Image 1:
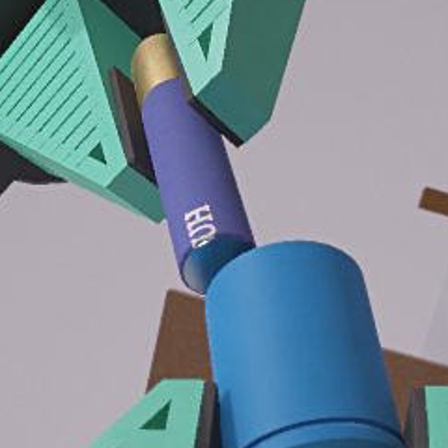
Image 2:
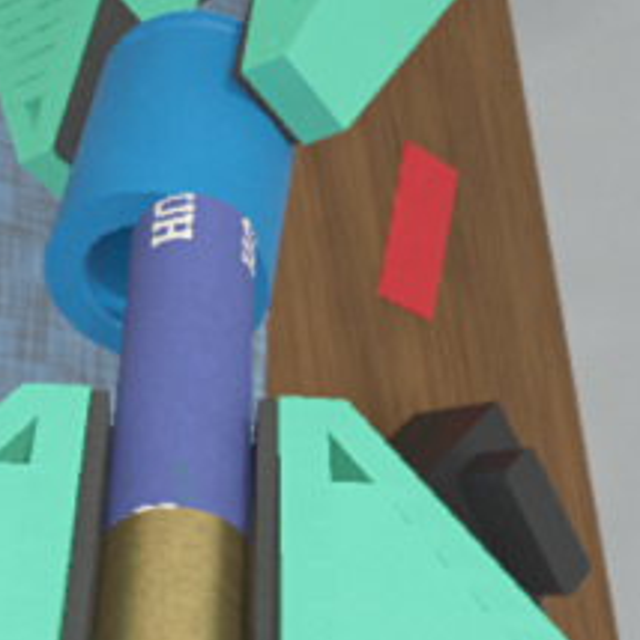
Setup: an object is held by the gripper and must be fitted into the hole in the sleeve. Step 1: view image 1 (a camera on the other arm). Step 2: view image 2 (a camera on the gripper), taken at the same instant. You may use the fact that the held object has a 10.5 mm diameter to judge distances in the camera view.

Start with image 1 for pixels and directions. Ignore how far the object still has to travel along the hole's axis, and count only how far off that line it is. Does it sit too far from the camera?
No.

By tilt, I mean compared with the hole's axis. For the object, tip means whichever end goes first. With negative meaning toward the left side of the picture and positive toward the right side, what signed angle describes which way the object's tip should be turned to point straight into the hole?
-6°

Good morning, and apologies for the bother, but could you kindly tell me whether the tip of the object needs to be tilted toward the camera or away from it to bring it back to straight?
Away

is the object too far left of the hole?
yes

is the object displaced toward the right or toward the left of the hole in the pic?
toward the left

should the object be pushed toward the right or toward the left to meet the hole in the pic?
toward the right
